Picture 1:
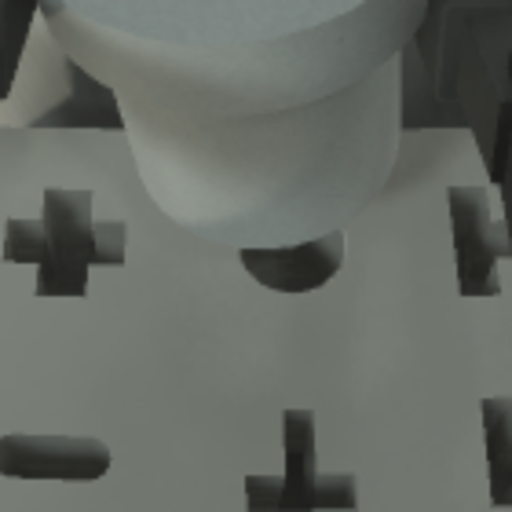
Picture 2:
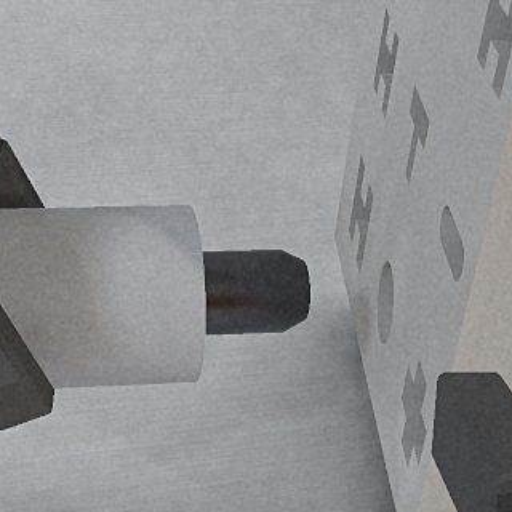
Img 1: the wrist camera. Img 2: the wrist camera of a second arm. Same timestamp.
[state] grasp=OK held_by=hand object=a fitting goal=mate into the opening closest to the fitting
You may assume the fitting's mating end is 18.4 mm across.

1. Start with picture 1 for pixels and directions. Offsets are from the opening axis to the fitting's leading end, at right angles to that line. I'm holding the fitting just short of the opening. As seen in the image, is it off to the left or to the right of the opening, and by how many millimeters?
To the left, 2.8 mm
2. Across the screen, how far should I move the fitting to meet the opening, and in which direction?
2.8 mm to the right
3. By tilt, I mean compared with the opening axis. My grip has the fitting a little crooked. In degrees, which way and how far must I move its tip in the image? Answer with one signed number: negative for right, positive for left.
7°
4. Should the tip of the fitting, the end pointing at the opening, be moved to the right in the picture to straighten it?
No
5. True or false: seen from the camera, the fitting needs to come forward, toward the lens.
False
